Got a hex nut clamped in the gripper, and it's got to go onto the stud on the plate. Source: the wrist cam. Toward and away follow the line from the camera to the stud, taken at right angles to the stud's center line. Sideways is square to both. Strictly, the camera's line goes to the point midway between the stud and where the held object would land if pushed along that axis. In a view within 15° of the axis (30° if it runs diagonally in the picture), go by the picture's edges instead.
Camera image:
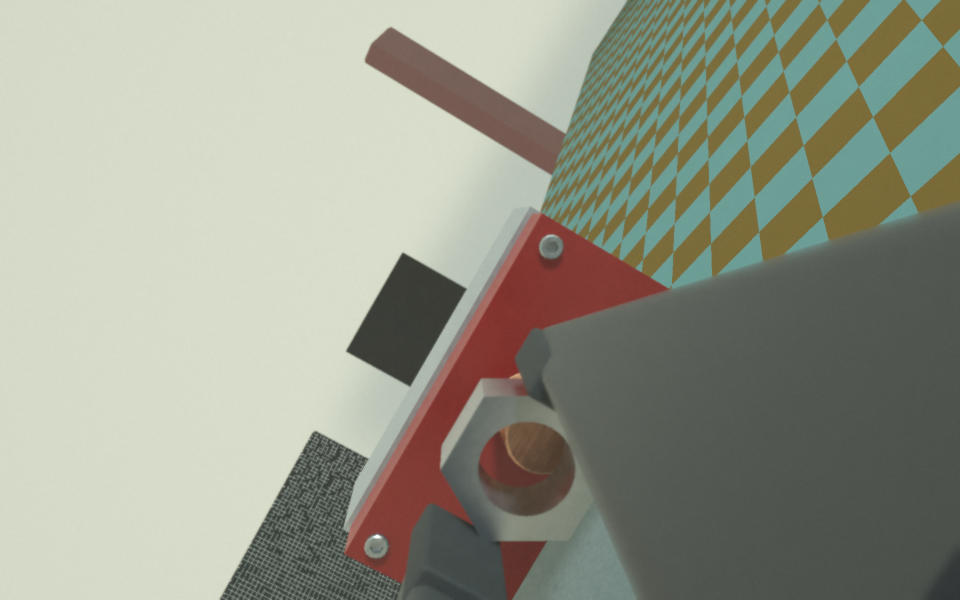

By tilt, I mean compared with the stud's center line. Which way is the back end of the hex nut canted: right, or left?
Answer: It's canted left.

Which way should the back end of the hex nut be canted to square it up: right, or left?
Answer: It should be canted right.

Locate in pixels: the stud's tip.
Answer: (544, 436)

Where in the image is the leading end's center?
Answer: (520, 444)

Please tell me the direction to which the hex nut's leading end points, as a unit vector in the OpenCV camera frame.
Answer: [-0.03, -0.12, 0.99]

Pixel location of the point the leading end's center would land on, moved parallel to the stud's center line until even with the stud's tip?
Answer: (518, 440)
